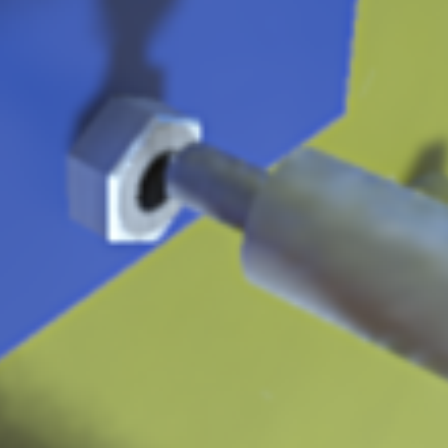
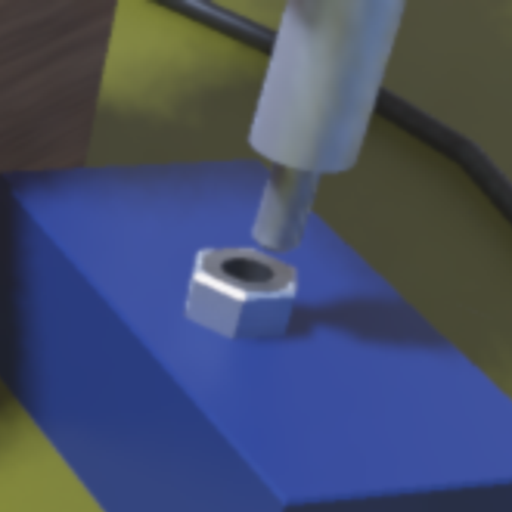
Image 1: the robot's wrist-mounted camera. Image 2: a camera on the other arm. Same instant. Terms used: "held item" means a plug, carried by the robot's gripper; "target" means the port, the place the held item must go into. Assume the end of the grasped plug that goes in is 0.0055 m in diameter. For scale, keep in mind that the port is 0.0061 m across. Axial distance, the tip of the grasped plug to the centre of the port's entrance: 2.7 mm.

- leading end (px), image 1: [180, 167]
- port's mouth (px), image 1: [159, 181]
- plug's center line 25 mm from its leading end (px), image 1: [437, 287]
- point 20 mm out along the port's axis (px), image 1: [350, 279]
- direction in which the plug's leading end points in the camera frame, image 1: [-0.82, -0.36, 0.45]
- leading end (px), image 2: [274, 245]
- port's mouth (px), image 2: [247, 270]
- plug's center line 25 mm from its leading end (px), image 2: [342, 16]
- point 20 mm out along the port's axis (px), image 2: [293, 92]
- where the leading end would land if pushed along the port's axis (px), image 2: [268, 267]
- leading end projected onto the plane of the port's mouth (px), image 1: [156, 154]

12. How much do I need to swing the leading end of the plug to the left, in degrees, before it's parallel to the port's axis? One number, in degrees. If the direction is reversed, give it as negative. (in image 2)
-1

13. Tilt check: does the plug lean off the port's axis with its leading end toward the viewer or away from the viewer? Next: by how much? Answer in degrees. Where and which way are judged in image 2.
toward, 1°

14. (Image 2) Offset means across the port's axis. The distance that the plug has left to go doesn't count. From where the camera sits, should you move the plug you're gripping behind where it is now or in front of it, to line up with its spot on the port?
In front

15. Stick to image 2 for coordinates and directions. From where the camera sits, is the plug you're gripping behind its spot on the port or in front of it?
Behind
